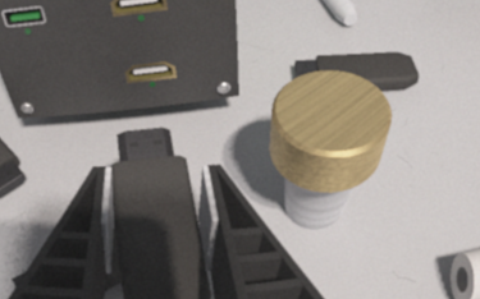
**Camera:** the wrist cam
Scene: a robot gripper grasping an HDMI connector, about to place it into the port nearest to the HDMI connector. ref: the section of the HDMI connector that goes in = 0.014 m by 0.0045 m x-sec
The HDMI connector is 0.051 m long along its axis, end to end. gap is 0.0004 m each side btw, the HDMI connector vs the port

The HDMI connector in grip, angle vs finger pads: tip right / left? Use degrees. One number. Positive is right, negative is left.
-6
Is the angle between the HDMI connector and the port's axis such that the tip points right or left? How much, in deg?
Left, 6°
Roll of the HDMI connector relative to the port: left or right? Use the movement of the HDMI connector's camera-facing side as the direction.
Right
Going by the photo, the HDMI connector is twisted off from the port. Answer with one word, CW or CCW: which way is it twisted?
CW
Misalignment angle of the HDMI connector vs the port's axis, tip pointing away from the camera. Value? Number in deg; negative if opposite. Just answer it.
-18
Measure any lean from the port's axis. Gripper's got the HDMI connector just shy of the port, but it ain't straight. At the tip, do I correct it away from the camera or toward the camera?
Away
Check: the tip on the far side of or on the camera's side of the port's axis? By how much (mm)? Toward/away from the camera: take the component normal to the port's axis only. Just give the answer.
Camera's side, 9 mm
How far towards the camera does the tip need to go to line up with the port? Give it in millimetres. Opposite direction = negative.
-9
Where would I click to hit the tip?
[143, 132]
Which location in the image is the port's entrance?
[150, 72]
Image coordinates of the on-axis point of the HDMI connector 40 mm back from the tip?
[165, 283]
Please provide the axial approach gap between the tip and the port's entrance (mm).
37 mm
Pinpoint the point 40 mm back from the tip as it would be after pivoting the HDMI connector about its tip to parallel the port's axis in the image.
[145, 268]
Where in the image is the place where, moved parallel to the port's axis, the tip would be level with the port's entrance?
[142, 50]
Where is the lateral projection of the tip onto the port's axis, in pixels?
[153, 154]
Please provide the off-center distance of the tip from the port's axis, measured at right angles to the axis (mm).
9 mm
